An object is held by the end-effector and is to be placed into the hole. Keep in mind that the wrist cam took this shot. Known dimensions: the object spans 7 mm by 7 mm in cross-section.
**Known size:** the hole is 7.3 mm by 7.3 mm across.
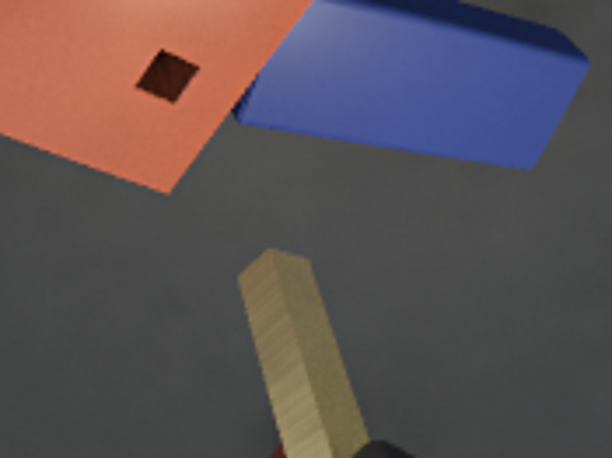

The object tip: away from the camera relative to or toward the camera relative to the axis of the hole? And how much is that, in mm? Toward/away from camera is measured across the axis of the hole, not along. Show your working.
Leading end at (273, 268), hole at (168, 77)
Gap along the axis ≈ 30.2 mm
Pushed straight in, it lands at (214, 135)
Its miss has a component of 70.5 px away from the camera
Scale that way ≈ 5.04 px/mm
Offset = 70.5 / 5.04 = 14.0 mm
Answer: Away, 14.0 mm

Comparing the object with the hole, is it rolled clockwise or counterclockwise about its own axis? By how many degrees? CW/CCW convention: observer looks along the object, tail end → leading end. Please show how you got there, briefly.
Across its leading end, its midline runs from (257, 282) to (289, 253)
Matched to the hole, that would run from (257, 282) to (289, 253)
So it's rolled about 0°
Answer: 0°

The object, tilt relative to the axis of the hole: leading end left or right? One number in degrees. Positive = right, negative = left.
7

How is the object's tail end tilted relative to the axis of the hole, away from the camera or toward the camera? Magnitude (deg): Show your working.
If it were straight, the object would be seen about 51° from end-on
It's seen about 56° from end-on
Its tail end leans 56 - 51 = 5° away from the camera, so its leading end points toward the camera
Answer: Away, 5°
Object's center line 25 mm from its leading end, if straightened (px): (342, 416)
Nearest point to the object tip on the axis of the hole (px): (220, 212)
